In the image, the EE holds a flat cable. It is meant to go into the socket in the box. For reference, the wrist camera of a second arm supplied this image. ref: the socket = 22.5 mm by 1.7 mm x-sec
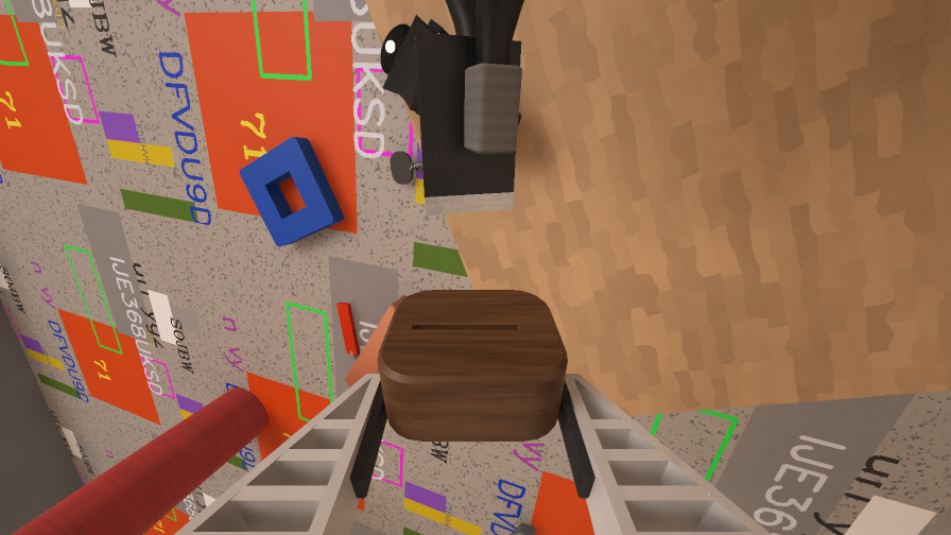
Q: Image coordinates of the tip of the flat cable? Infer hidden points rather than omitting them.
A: (470, 211)
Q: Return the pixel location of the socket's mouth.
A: (465, 326)
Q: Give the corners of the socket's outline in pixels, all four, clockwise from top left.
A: (413, 323), (517, 323), (518, 328), (412, 328)
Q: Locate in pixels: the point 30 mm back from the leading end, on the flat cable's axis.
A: (470, 59)
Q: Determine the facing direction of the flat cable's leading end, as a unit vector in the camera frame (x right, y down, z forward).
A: [0.00, 0.91, 0.41]
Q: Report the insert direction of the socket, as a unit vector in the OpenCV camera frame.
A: [0.00, 0.89, 0.45]
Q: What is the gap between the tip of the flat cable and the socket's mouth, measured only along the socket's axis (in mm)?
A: 20 mm
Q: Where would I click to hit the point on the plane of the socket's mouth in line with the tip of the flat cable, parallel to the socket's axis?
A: (471, 287)
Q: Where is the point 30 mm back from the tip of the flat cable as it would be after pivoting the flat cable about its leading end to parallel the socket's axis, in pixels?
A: (470, 57)
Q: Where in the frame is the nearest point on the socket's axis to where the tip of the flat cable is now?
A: (464, 237)
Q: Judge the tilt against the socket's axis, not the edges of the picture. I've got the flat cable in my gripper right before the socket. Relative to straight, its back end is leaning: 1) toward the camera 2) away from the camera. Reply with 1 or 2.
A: 2
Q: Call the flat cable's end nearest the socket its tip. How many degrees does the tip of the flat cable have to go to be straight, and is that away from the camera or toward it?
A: 3°, away from the camera
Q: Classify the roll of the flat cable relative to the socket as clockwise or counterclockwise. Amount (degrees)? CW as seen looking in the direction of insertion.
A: counterclockwise, 19°
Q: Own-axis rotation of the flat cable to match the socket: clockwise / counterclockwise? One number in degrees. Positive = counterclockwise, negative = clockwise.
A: -19
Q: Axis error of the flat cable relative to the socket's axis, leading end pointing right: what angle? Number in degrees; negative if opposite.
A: 0
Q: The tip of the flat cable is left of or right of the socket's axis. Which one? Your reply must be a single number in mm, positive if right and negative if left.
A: +1
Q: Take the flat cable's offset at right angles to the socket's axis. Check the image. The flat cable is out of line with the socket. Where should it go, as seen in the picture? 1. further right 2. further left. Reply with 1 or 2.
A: 2
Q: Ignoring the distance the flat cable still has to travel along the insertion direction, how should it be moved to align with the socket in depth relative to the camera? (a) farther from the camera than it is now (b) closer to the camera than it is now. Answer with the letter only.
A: b
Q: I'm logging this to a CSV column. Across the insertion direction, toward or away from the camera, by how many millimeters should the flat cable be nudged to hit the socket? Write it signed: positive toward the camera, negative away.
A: 17
